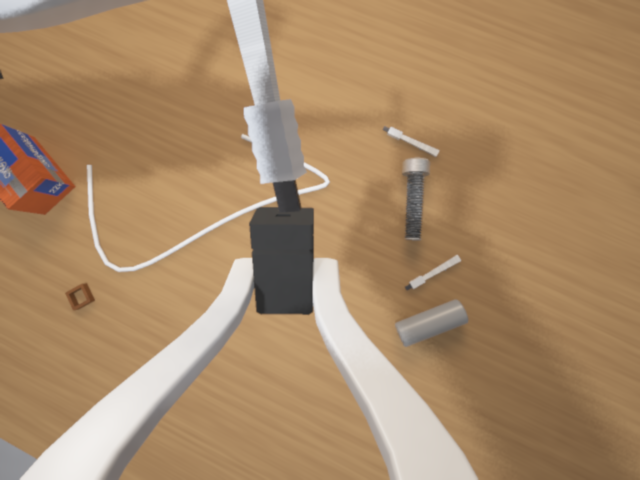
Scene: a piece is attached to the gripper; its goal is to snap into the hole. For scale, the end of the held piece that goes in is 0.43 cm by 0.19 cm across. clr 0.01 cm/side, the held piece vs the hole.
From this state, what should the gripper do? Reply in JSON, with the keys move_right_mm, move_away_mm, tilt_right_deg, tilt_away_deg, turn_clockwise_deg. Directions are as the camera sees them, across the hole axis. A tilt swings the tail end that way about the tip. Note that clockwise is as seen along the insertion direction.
{"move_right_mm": -1.8, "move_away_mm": 30.3, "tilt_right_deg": 10, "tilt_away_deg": -3, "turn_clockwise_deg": -20}
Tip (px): (291, 210)
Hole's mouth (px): (283, 215)
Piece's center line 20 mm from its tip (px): (266, 94)
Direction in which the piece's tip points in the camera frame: [0.18, 0.92, 0.36]
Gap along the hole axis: 11.6 mm
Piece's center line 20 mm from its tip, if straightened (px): (288, 92)
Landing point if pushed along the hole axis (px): (292, 266)
